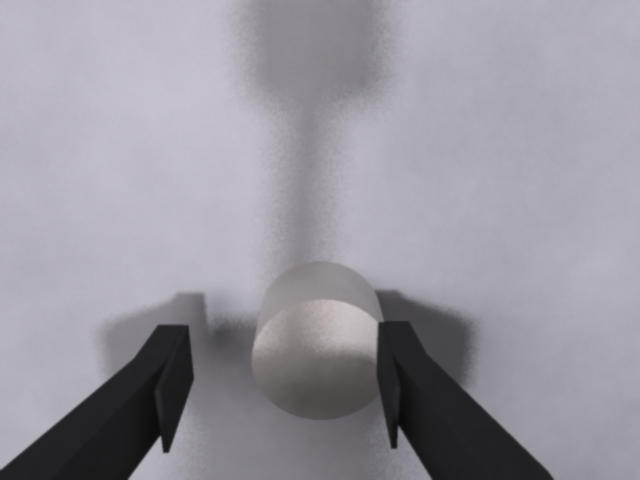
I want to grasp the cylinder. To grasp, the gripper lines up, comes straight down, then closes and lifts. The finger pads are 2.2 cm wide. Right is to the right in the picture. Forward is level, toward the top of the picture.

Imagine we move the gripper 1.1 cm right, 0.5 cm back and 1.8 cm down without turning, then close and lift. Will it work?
Yes.
